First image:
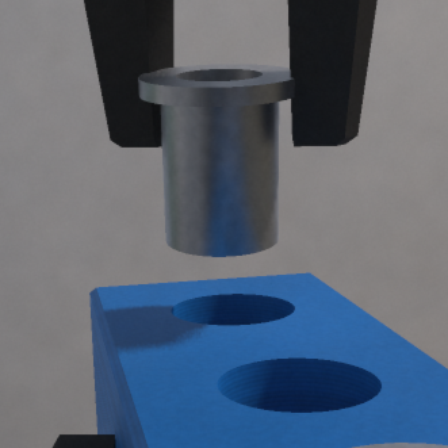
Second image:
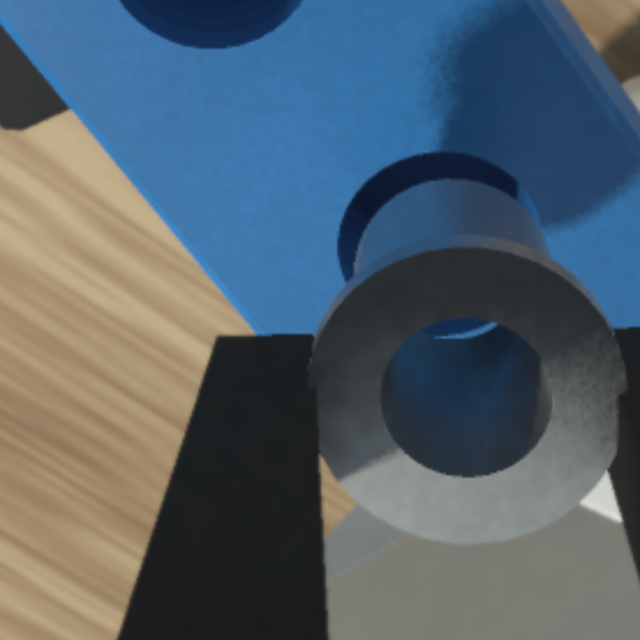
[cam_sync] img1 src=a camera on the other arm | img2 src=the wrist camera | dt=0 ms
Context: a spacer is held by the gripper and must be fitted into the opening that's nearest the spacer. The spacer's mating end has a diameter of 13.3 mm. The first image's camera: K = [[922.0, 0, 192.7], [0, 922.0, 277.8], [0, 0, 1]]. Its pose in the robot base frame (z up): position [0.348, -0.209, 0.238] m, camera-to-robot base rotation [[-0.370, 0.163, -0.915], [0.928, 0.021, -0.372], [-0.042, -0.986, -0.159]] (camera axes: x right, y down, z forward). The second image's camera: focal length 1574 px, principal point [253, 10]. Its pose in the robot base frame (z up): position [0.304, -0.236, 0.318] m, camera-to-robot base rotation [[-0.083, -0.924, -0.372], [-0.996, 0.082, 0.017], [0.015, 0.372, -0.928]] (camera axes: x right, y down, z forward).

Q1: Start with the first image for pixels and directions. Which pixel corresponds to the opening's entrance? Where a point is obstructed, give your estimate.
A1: [232, 308]

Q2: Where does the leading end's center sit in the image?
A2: [222, 238]

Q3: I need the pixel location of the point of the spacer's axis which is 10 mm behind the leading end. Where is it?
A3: [220, 155]

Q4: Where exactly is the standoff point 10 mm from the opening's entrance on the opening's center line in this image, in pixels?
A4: [231, 228]

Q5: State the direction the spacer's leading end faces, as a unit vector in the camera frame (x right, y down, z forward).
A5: [0.03, 0.94, 0.35]

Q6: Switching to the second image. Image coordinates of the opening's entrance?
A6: [439, 245]

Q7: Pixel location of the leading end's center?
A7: [452, 272]

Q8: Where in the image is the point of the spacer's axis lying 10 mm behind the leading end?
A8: [459, 332]

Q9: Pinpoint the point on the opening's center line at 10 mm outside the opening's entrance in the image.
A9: [452, 314]

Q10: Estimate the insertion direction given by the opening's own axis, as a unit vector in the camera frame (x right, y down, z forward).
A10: [0.02, -0.32, 0.95]

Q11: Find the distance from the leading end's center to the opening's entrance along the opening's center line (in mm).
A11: 9.3

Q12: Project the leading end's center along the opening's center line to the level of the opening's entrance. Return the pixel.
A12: [440, 211]

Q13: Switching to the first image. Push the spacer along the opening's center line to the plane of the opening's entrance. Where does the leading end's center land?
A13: [223, 314]

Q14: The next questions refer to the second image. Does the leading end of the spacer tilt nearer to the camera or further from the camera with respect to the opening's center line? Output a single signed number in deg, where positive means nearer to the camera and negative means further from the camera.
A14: -7

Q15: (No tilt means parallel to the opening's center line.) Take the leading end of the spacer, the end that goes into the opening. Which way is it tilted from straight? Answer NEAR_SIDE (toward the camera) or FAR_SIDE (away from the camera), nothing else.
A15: FAR_SIDE

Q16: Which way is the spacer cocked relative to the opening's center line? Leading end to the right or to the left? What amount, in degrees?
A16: 2 degrees right

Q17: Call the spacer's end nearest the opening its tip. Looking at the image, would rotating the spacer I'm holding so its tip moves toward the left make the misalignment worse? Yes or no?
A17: No

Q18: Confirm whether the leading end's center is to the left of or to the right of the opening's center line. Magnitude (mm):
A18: 0.5 mm right

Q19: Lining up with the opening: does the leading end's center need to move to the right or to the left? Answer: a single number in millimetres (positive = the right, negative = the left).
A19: -0.5

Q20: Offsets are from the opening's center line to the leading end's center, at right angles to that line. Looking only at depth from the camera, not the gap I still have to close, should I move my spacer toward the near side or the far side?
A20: Toward the far side.

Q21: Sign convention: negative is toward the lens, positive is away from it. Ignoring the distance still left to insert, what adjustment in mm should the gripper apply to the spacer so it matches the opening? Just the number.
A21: 2.7

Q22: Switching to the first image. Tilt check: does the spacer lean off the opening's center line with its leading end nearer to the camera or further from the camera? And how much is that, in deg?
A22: 8 degrees further

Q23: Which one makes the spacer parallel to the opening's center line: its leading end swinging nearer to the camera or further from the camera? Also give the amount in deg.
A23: 8 degrees nearer

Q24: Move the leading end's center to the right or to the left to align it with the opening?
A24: Right

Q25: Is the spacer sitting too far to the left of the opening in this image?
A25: Yes
